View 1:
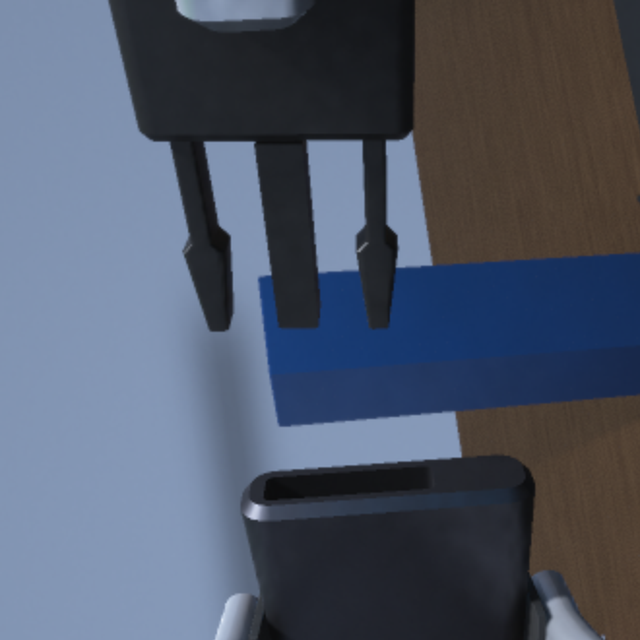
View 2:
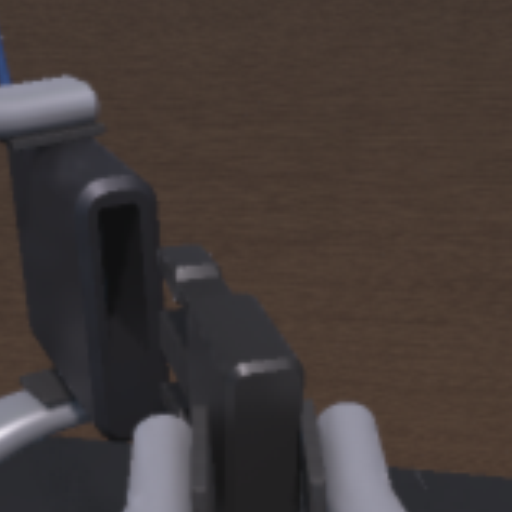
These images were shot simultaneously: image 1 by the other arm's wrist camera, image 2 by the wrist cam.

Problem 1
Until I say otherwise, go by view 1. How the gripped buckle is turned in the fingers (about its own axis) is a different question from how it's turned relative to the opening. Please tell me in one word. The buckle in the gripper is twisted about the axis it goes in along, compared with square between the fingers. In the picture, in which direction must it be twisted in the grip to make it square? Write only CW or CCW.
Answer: CCW
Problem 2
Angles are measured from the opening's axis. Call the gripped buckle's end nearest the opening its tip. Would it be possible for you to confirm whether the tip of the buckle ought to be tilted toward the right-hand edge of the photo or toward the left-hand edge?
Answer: It ought to be tilted toward the right-hand edge.
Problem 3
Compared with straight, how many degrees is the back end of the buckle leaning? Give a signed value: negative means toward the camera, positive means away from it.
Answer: -8°
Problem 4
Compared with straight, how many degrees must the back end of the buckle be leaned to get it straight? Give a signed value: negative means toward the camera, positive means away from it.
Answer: +8°
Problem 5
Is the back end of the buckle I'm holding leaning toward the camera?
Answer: Yes.
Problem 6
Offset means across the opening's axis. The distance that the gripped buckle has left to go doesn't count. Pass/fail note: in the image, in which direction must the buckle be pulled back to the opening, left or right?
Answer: Right
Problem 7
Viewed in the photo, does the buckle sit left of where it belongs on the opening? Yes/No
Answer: Yes
